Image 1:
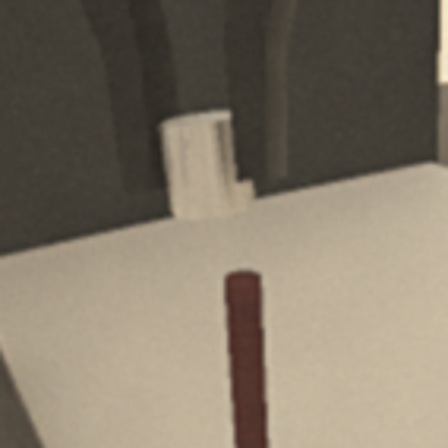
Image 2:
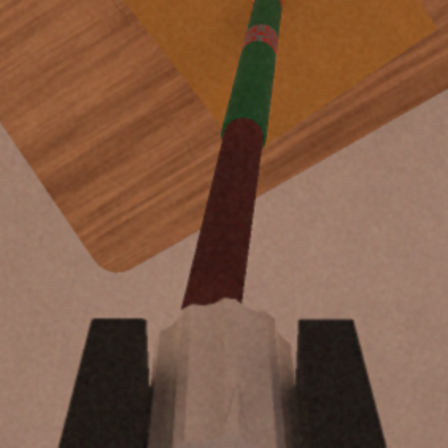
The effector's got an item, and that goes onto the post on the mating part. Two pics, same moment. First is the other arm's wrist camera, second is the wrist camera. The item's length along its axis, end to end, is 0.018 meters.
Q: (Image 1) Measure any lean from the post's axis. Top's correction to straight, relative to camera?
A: 5° toward the camera.
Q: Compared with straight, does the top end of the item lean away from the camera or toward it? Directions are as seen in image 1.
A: away
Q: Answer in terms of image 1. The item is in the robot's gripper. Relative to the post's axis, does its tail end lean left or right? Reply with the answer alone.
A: left
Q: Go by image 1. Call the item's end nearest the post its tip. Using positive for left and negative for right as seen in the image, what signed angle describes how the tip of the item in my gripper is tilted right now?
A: -5°
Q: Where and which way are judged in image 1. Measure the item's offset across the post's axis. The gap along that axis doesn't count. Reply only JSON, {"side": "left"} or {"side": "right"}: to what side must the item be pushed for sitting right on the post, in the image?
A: {"side": "right"}
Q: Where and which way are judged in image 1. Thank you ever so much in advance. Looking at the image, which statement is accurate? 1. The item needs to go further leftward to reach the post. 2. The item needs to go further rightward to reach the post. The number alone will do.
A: 2
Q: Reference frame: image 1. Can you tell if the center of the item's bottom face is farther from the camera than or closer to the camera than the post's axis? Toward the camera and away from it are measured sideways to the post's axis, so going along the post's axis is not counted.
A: closer
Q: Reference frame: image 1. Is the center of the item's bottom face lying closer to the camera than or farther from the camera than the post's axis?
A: closer
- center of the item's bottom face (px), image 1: (214, 208)
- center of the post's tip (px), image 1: (242, 277)
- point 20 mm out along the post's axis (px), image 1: (238, 188)
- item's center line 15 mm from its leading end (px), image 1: (203, 134)
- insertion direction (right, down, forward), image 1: [0.02, 0.93, 0.38]
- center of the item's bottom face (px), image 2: (222, 361)
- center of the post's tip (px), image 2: (210, 315)
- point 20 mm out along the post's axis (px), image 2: (189, 427)
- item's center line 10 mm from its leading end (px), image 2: (222, 434)
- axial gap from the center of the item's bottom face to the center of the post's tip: 17.9 mm
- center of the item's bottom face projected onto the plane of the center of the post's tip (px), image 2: (236, 270)
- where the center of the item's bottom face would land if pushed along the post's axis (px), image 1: (219, 290)
